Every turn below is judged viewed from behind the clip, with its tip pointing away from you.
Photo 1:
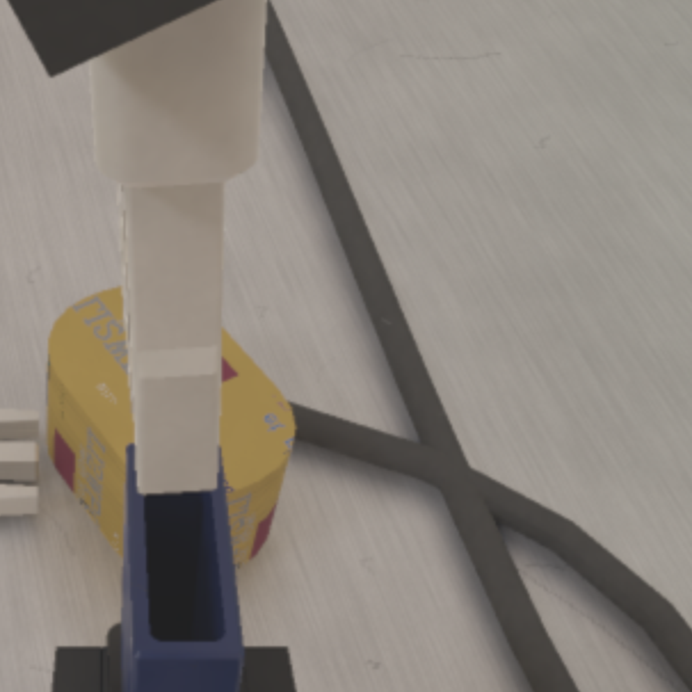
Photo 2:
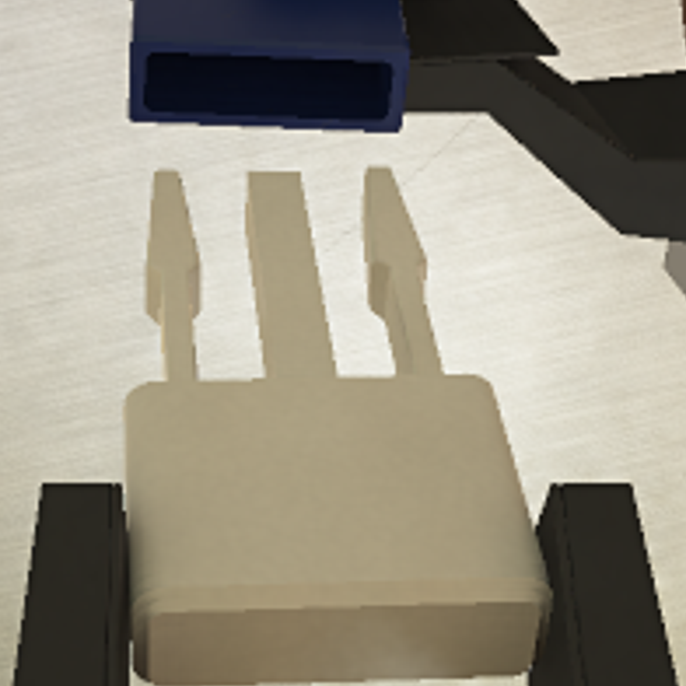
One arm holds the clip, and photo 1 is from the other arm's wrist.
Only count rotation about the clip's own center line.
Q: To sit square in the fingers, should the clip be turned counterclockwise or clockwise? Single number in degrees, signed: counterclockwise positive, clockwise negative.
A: 1.1
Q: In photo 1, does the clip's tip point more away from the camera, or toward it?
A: away
